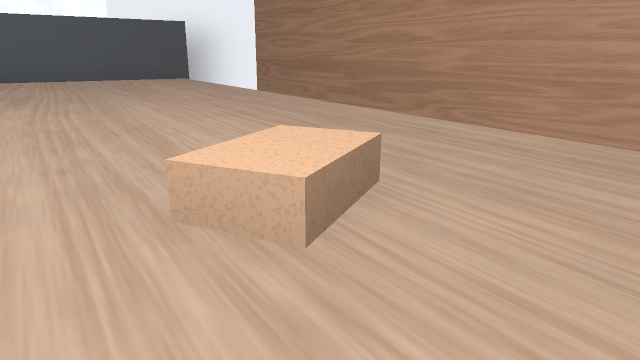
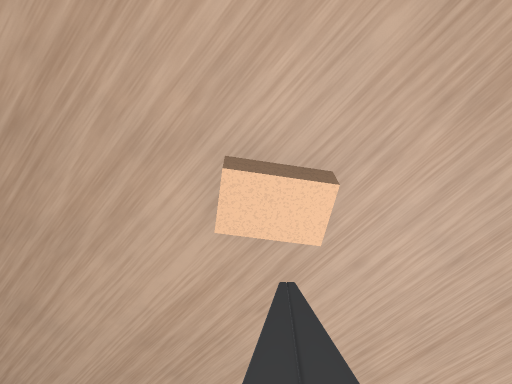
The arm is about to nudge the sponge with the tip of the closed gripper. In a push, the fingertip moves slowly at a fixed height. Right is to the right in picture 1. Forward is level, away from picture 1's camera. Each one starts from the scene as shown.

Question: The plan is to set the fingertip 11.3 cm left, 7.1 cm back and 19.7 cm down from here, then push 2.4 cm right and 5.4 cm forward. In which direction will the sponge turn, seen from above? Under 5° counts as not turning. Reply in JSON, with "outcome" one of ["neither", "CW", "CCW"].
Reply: {"outcome": "neither"}

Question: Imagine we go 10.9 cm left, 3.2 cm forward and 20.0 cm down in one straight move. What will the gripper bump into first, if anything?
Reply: The sponge

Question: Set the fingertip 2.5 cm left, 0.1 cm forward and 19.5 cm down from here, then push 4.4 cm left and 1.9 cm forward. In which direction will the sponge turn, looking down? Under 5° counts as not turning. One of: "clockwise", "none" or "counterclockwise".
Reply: counterclockwise

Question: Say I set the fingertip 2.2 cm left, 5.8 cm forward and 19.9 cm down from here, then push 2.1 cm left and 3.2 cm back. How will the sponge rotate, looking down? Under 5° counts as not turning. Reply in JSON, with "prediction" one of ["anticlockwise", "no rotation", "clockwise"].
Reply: {"prediction": "clockwise"}

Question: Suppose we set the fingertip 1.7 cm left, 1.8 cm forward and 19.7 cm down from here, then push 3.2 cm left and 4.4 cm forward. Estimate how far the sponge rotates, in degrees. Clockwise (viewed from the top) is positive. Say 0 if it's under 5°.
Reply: -25

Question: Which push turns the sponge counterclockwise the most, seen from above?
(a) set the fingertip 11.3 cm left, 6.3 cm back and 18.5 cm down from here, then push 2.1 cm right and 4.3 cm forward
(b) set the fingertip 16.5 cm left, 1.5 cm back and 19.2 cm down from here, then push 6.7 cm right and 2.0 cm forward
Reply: (b)

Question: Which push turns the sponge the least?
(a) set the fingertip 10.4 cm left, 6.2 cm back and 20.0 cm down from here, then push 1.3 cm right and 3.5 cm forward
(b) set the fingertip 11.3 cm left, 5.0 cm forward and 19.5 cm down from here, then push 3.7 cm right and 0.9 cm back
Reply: (a)

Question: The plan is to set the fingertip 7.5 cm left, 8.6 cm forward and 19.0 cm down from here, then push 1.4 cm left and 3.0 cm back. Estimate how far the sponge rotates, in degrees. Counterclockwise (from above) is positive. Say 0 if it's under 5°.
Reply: 9

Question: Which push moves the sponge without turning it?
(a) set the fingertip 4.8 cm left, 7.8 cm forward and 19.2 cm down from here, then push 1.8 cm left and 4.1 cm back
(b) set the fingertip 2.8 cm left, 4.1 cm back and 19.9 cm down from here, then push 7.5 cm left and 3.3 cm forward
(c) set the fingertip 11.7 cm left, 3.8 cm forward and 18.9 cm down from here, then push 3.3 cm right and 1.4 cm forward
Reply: (a)
